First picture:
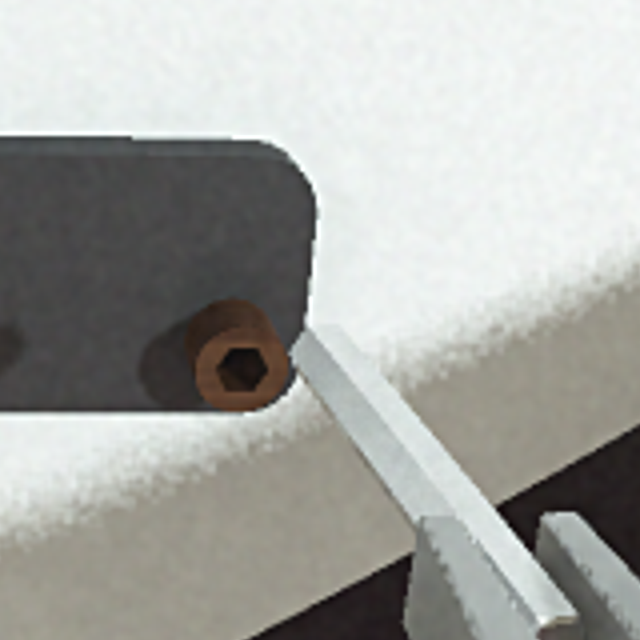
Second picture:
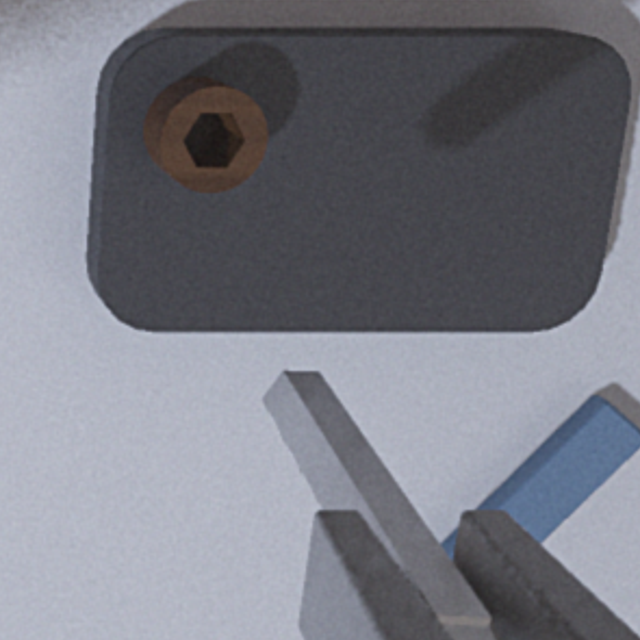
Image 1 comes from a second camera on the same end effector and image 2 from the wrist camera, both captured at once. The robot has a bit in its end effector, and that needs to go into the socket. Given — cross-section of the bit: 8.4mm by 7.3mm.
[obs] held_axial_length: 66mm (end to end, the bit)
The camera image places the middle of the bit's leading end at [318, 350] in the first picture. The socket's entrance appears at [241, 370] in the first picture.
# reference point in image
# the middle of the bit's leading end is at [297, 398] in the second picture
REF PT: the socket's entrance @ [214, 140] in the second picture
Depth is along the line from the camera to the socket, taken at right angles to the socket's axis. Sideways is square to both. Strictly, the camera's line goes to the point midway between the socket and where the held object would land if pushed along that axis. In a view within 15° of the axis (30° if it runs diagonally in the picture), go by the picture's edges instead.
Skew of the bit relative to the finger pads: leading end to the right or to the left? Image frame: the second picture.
Right
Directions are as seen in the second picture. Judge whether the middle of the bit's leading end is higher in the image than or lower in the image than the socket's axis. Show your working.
Leading end at [297, 398], socket at [214, 140]
Gap along the axis ≈ 43.4 mm
Pushed straight in, it lands at [203, 303]
Its miss has a component of 163.0 px toward the bottom of the picture
Scale that way ≈ 6.94 px/mm
Offset = 163.0 / 6.94 = 23.5 mm
Answer: Lower
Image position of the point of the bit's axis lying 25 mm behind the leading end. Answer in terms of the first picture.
[392, 443]
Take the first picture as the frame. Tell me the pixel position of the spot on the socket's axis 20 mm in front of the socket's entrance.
[267, 429]
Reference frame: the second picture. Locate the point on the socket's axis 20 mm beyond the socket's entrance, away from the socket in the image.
[254, 166]
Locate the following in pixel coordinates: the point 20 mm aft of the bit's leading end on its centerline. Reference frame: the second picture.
[334, 458]
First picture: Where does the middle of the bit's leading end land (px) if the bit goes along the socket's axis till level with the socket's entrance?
[251, 229]
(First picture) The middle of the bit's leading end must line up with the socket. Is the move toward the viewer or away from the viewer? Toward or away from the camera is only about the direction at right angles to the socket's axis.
Away
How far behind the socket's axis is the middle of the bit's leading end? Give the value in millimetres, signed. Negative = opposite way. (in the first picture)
-20.8
